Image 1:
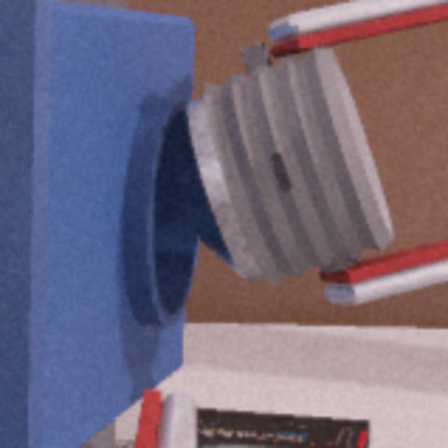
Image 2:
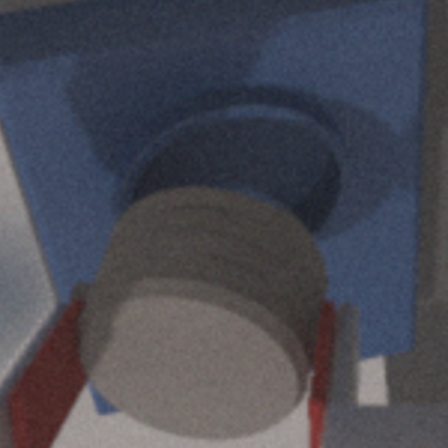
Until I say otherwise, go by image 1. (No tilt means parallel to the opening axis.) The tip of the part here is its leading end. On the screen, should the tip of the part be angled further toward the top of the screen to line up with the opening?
Yes
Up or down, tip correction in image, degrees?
Up 22°
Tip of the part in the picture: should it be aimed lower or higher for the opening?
higher
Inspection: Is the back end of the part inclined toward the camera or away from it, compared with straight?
The back end is inclined 2° away from the camera.
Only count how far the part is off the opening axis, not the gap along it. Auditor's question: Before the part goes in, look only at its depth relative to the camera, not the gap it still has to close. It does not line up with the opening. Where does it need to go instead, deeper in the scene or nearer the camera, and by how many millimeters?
Deeper in the scene, 4 mm
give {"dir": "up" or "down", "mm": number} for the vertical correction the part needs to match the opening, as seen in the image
{"dir": "down", "mm": 2}
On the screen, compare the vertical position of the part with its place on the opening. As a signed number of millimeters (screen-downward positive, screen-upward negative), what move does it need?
+2 mm
